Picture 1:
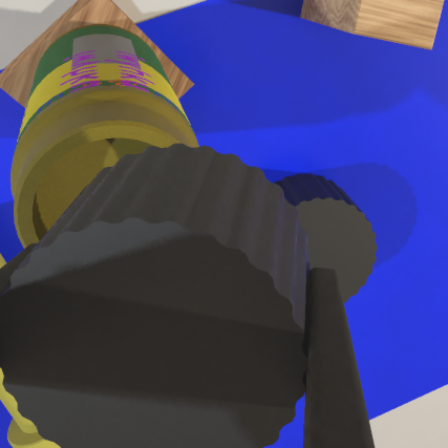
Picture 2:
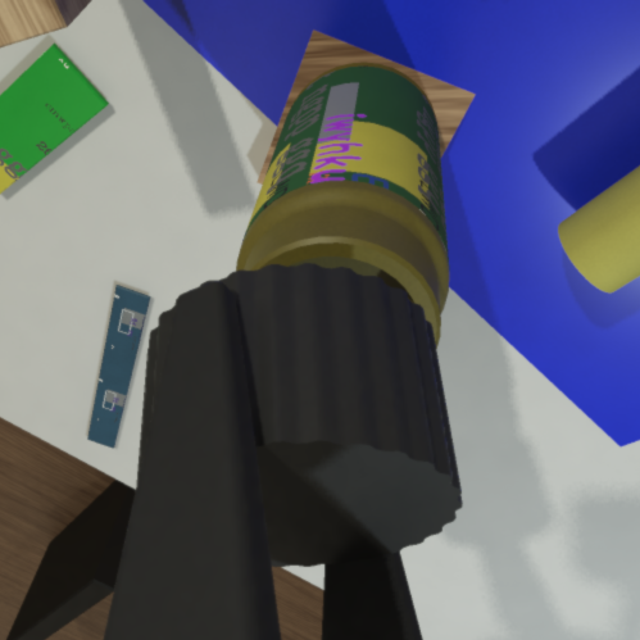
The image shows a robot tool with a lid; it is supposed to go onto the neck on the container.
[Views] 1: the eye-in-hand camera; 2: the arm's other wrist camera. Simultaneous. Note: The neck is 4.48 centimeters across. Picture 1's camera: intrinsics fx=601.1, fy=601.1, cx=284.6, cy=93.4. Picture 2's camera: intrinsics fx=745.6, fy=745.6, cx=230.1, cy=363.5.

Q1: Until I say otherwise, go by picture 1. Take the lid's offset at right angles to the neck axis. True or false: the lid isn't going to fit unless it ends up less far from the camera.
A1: True
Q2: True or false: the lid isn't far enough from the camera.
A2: False
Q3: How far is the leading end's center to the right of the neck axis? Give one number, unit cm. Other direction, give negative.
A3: 1.33
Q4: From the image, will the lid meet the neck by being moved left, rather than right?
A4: Yes
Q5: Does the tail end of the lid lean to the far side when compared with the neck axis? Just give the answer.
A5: No
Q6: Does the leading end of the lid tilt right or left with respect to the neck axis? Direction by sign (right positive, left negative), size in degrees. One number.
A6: 20
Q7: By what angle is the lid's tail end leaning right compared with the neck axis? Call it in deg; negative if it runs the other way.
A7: -20
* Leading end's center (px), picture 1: x=187, y=257
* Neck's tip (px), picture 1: x=114, y=209
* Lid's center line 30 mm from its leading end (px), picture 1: x=149, y=359
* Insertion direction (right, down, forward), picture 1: [-0.31, -0.29, 0.91]
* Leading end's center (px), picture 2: x=289, y=356
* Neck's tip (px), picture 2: x=333, y=331
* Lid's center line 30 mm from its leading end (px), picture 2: x=296, y=513
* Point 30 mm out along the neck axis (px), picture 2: x=320, y=425
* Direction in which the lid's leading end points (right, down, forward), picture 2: [0.01, -0.84, 0.55]
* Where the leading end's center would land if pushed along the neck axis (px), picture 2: x=304, y=282
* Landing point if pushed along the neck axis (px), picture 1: x=171, y=202
